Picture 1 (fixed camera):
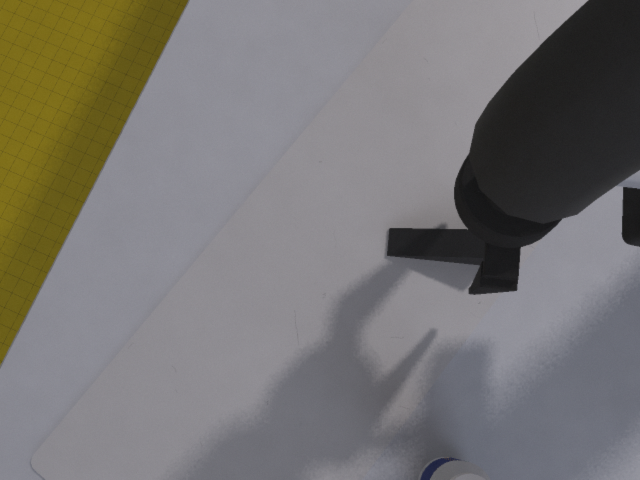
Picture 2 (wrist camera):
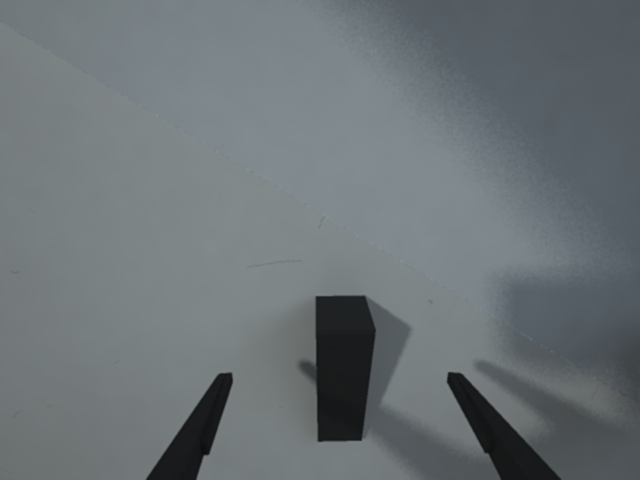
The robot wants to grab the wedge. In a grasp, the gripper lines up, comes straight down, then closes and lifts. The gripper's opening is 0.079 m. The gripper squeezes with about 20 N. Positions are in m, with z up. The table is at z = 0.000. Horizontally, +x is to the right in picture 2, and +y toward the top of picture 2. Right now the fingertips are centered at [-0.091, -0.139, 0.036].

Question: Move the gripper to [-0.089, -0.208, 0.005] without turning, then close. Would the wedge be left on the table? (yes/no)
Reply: yes

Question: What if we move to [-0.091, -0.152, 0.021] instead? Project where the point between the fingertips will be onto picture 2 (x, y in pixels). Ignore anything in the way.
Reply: [337, 379]

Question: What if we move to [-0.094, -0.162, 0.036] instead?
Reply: [331, 427]
